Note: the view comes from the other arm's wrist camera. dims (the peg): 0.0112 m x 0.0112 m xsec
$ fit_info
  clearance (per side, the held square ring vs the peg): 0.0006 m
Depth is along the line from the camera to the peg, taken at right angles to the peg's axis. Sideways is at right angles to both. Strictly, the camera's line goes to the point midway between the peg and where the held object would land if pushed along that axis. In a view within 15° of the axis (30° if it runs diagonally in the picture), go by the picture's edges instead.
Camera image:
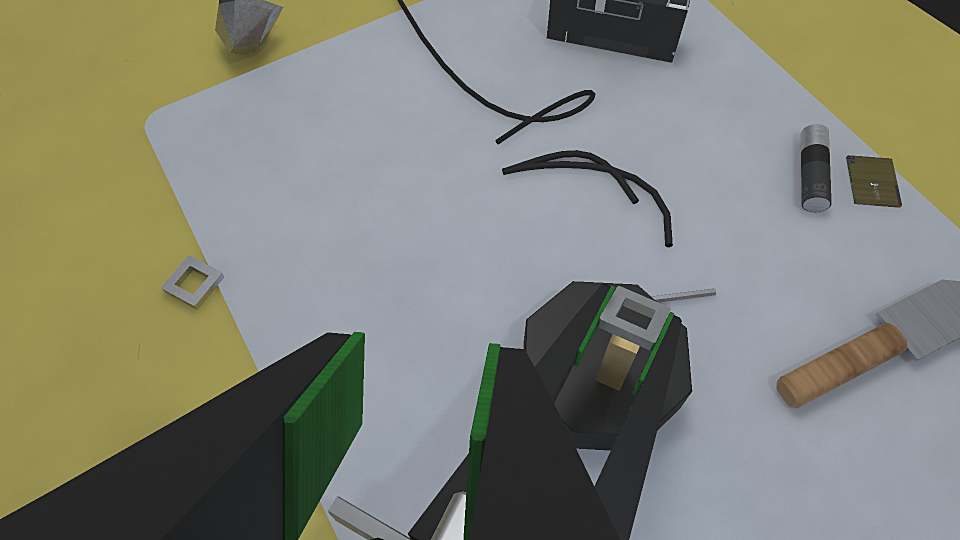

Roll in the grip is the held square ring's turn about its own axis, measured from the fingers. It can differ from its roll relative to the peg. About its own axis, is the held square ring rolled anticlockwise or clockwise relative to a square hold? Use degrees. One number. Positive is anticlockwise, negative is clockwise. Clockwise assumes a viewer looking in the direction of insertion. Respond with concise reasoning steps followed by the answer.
Across its bottom, its midline runs from (605, 309) to (659, 333)
Square in the fingers, that would run from (605, 309) to (660, 333)
So it's rolled about 0°
Final answer: 0

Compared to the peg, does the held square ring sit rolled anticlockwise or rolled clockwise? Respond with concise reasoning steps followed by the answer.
Across its bottom, its midline runs from (605, 309) to (659, 333)
Matched to the peg, that would run from (605, 310) to (660, 332)
So it's rolled about 2° clockwise
Final answer: clockwise

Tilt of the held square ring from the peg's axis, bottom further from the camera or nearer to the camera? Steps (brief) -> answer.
Bottom at (632, 321)
10 mm back along its center line: (639, 302)
If it were straight, that would be at (637, 309)
The difference has a component of 8.2 px further from the camera
At about 2.37 px/mm, that's 8.2 / 2.37 = 3.5 mm
Its tail end leans asin(3.5 / 10) = 20° that way, so its bottom points nearer to the camera
Final answer: nearer

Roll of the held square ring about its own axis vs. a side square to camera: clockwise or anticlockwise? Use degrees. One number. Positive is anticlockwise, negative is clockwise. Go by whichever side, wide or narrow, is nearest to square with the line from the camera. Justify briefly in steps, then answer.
Across its bottom, its midline runs from (605, 309) to (659, 333)
Square to the camera, that would run from (605, 311) to (660, 332)
So it's rolled about 4° clockwise
Final answer: -4

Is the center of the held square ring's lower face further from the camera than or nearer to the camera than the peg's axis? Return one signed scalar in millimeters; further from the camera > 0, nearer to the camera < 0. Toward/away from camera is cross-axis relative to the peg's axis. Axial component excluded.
2.1

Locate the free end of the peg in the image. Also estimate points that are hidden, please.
(627, 335)

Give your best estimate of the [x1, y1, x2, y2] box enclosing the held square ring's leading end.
[596, 293, 667, 351]

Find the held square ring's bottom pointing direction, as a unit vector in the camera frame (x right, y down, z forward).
[-0.13, 0.74, 0.66]

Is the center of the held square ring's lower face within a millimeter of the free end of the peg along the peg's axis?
no

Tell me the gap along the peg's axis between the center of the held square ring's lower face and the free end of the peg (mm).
8.4 mm

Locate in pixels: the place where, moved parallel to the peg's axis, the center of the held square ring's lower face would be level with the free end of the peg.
(628, 331)

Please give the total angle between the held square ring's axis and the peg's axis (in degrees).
20°
